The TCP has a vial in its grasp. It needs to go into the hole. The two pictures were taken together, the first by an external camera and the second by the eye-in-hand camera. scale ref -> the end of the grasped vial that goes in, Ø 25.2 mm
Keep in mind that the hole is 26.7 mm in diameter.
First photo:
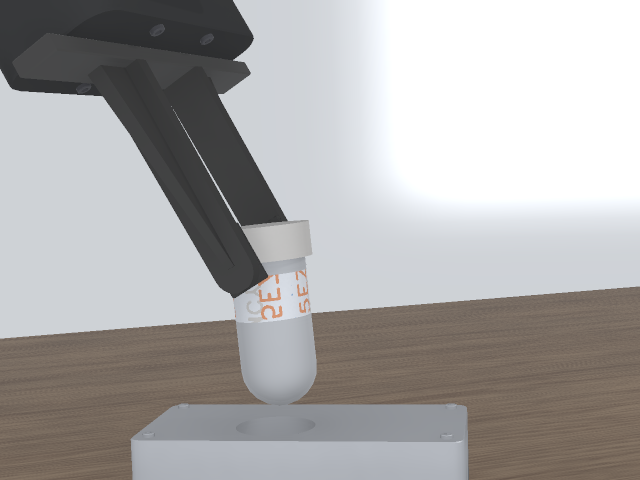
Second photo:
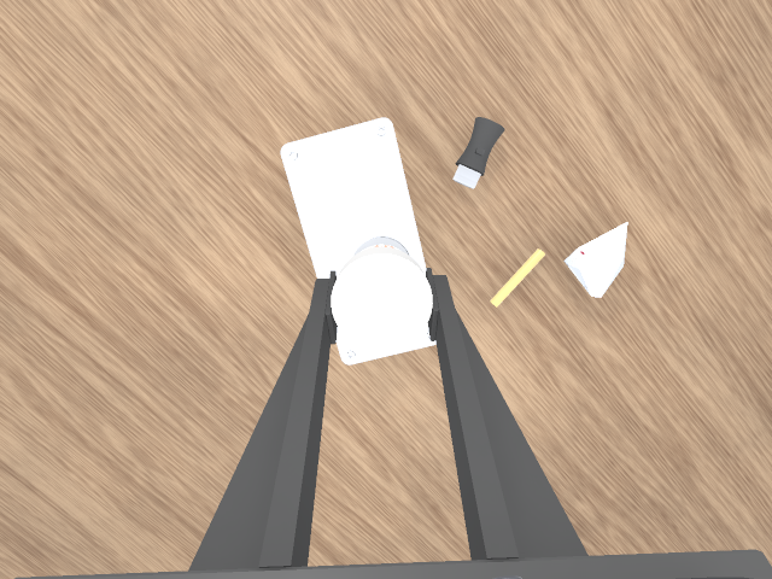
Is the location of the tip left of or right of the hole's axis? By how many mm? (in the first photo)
2.8 mm right
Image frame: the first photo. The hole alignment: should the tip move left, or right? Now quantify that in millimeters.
2.8 mm left
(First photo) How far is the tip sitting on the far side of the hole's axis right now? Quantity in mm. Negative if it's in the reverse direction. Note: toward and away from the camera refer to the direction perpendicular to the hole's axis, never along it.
-0.5
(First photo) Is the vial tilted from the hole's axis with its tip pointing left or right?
Right
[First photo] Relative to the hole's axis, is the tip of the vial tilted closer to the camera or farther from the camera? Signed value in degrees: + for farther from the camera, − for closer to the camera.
-1
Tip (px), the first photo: x=283, y=403
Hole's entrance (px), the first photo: x=275, y=426
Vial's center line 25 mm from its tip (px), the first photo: x=275, y=329
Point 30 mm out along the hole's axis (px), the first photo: x=272, y=337
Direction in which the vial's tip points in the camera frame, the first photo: [0.11, 0.99, 0.06]
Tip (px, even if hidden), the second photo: x=381, y=261
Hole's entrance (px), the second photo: x=382, y=265
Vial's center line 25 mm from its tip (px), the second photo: x=381, y=275
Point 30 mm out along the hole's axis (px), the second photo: x=382, y=276
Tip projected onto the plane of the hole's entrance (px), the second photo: x=381, y=259
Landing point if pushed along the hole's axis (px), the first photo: x=284, y=426
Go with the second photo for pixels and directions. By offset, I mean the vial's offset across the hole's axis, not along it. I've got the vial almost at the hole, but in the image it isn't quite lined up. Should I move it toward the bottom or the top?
bottom
